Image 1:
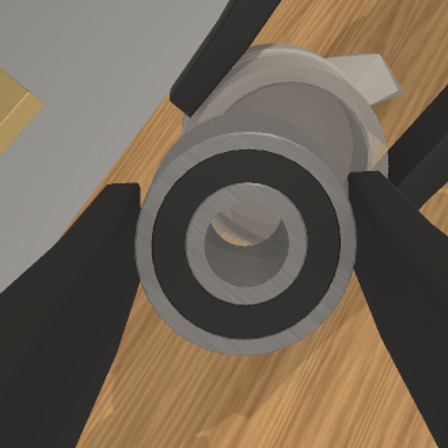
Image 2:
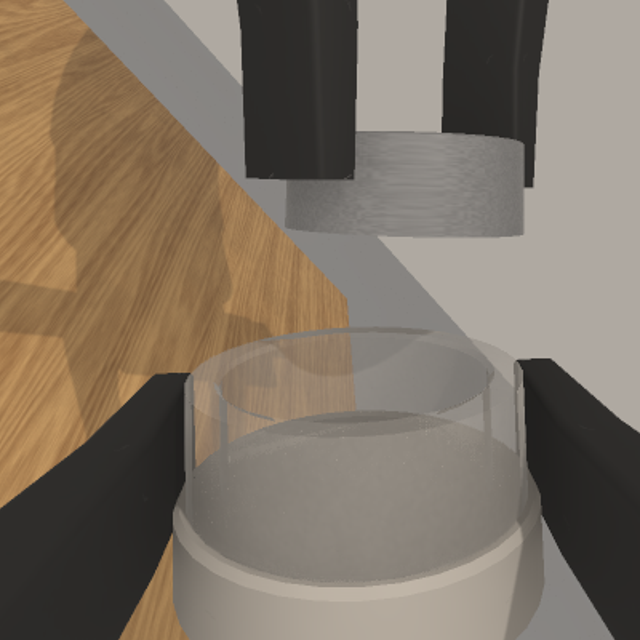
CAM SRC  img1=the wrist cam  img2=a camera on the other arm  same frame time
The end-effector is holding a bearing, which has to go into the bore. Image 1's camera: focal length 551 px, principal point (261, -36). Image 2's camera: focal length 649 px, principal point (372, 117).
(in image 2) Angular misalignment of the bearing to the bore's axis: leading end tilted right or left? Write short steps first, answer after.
Leading end at (403, 229)
10 mm back along its center line: (404, 160)
If it were straight, that would be at (401, 160)
The difference has a component of 3.7 px right
At about 6.84 px/mm, that's 3.7 / 6.84 = 0.5 mm
Its tail end leans asin(0.5 / 10) = 3° that way, so its leading end points left
=> left

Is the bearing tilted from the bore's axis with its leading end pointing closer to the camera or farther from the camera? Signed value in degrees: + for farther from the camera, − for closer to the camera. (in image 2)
-3

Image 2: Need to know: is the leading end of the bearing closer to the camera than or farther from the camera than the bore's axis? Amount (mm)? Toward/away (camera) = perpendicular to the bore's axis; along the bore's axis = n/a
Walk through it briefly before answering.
Image 2: leading end at (403, 229), bore at (355, 368)
Image 1: leading end at (245, 208), bore at (288, 168)
Let g be the gap along the axis, d the offset away from image 2's camera, and s the offset to the right in image 2
s ≈ 7.2 mm
In image 2 it looks 18.5 mm out along the axis: 0.96 g + 0.29 d - 0.01 s = 18.5
In image 1 it looks -9.8 mm across the axis (right is positive): -0.93 d - 0.38 s = -9.8
Solving: g = 17.1 mm, d = 7.6 mm
=> 7.6 mm farther

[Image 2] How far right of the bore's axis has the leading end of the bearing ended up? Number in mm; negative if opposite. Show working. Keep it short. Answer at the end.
Leading end at (403, 229), bore at (355, 368)
Gap along the axis ≈ 17.1 mm
Pushed straight in, it lands at (407, 350)
Its miss has a component of 52.5 px right
Scale that way ≈ 7.29 px/mm
Offset = 52.5 / 7.29 = 7.2 mm
=> 7.2

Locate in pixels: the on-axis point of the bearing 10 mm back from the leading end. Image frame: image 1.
(246, 236)

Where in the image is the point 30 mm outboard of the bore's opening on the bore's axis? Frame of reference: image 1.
(320, 237)

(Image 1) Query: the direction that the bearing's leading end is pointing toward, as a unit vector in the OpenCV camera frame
[-0.04, 0.02, 1.00]

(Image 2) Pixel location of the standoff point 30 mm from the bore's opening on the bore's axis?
(349, 139)

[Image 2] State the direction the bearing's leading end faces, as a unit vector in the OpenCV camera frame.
[-0.03, 0.99, -0.12]

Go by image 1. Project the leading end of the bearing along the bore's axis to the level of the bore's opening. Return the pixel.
(238, 173)
